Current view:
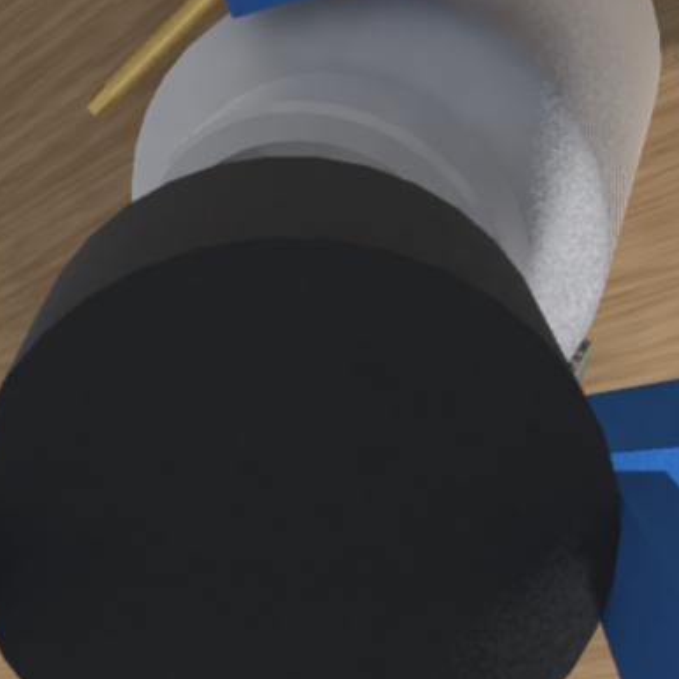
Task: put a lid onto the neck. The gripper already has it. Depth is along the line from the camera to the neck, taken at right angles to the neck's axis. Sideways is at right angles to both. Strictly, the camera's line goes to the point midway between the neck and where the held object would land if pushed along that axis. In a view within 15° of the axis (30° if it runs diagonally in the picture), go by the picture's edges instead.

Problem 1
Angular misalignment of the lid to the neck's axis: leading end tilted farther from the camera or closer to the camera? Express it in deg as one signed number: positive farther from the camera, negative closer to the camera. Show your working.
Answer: Leading end at x=288, y=419
20 mm back along its center line: x=288, y=511
If it were straight, that would be at x=221, y=527
The difference has a component of 41.2 px closer to the camera
At about 7.76 px/mm, that's 41.2 / 7.76 = 5.3 mm
Its rear end leans asin(5.3 / 20) = 15° that way, so its leading end points farther from the camera
Answer: 15
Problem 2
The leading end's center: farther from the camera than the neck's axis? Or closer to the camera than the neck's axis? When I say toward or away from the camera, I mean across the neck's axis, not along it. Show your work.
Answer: Leading end at x=288, y=419, neck at x=312, y=296
Gap along the axis ≈ 29.1 mm
Pushed straight on, it lands at x=361, y=300
Its miss has a component of 23.4 px closer to the camera
Scale that way ≈ 6.62 px/mm
Offset = 23.4 / 6.62 = 3.5 mm
Answer: Closer
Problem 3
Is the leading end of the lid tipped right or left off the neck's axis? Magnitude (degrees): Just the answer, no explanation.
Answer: Left, 13°
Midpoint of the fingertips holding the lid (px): x=288, y=525
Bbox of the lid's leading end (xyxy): [23, 155, 558, 640]
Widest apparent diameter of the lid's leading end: 536 px
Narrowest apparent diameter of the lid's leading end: 482 px
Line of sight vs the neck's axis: 32°
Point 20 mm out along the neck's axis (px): x=260, y=372
